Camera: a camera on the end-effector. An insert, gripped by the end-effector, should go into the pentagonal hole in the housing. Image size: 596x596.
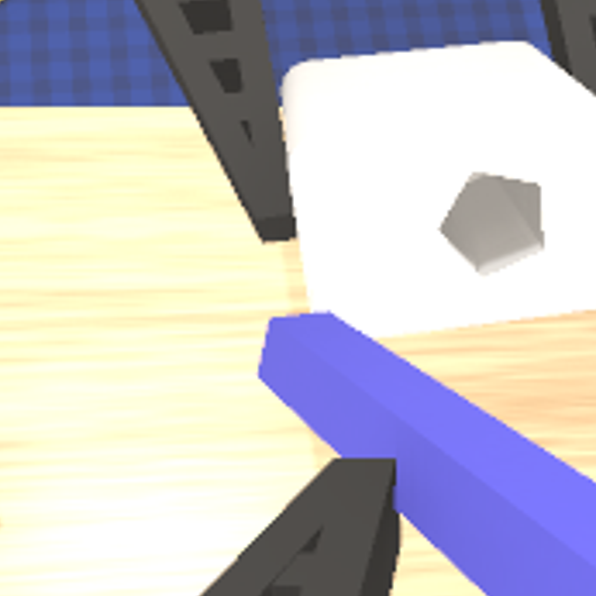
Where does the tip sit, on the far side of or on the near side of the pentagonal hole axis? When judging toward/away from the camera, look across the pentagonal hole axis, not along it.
Far side
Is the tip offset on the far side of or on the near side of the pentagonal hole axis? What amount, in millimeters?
6 mm to the far side
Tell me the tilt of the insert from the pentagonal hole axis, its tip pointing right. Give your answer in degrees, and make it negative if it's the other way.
-15
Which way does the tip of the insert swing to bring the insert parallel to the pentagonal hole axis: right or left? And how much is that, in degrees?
15° right
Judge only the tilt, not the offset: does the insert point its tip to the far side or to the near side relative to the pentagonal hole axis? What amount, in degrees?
4° to the far side
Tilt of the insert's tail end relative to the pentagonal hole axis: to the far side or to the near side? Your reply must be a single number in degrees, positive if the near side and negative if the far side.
4
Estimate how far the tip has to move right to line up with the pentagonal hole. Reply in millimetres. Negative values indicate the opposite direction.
20
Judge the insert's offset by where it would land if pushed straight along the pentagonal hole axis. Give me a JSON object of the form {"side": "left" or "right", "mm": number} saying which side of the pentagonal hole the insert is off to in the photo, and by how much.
{"side": "left", "mm": 20}
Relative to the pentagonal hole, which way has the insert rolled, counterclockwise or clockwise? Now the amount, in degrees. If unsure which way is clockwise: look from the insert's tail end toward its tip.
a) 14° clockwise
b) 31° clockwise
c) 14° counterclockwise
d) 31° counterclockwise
c
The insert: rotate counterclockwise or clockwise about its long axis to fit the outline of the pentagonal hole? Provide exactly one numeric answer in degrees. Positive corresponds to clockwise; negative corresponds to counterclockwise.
14
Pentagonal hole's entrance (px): (495, 223)
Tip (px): (302, 354)
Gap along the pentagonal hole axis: 2 mm
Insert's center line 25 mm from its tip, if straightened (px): (313, 472)
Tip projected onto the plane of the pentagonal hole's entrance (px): (302, 345)
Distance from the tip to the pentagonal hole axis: 21 mm
